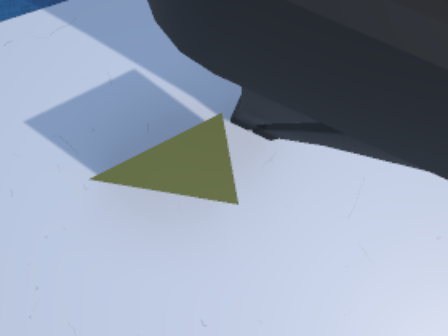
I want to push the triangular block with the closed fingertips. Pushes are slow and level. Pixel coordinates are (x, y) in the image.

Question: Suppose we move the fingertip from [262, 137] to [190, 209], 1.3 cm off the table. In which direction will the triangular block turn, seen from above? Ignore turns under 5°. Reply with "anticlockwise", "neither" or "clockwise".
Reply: clockwise
